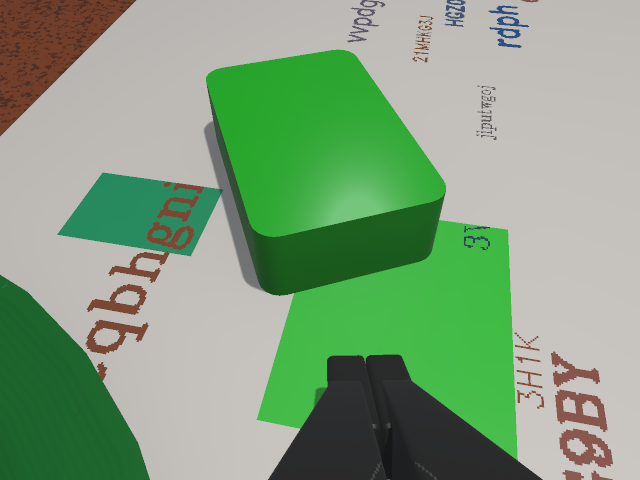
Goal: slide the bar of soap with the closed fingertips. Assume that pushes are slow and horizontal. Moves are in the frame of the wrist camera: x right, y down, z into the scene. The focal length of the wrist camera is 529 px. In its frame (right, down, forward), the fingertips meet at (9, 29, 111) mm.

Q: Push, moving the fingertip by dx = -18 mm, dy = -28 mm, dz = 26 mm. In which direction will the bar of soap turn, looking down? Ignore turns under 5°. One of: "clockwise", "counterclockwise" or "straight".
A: clockwise

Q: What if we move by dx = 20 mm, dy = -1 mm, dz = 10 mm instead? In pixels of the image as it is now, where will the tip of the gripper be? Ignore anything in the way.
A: (447, 362)
